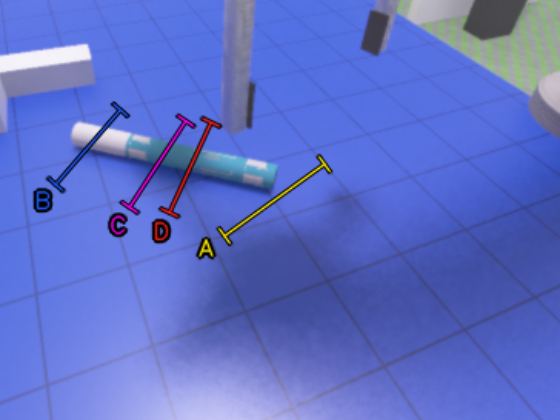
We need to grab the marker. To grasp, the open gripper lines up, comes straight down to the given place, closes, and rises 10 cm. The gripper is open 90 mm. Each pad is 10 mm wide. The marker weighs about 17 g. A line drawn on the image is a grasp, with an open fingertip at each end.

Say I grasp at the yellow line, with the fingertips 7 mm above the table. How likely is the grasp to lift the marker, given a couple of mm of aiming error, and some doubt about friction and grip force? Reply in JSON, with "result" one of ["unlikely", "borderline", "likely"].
{"result": "unlikely"}
